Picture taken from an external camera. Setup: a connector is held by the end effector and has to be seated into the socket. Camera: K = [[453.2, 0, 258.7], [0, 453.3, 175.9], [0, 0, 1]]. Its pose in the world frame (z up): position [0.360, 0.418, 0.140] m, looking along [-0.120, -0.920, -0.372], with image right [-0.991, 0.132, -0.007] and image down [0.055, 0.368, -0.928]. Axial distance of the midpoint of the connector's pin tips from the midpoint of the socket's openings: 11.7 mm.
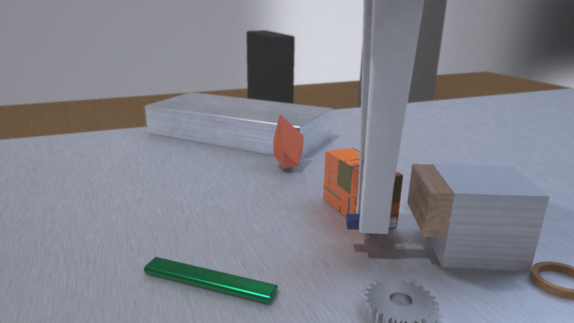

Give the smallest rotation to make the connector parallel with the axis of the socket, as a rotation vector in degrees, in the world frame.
[0, -1, -2]

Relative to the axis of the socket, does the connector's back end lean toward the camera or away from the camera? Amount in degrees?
1 degree toward

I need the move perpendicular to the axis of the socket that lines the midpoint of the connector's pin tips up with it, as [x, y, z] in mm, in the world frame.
[1.0, 4.1, 7.1]

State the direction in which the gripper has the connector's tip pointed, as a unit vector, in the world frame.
[-0.98, 0.20, 0.02]

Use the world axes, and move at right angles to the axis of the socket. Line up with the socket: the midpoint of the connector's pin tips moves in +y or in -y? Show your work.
Move down in the image ≈ -4.5 mm, along [0.10, 0.44, -0.89]
Move away from the camera ≈ -7.0 mm, along [-0.20, -0.87, -0.45]
y: -4.5 × 0.44 + -7.0 × -0.87 = 4.1 mm
So: +y

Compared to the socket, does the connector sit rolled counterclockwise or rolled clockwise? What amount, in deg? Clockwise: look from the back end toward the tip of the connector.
Hard to tell from this view: probably between 16 degrees clockwise and 30 degrees counterclockwise. A closer look or another angle would help.

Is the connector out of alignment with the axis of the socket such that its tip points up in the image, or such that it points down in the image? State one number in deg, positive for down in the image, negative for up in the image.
-2

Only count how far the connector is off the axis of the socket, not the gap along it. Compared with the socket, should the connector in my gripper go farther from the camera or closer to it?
It should go closer to the camera.

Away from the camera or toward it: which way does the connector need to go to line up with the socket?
toward
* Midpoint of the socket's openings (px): (420, 214)
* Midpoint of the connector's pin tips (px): (396, 221)
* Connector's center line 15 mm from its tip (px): (369, 221)
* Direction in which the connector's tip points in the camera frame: [1.00, 0.00, -0.07]
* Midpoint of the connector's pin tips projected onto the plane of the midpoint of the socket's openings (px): (417, 222)
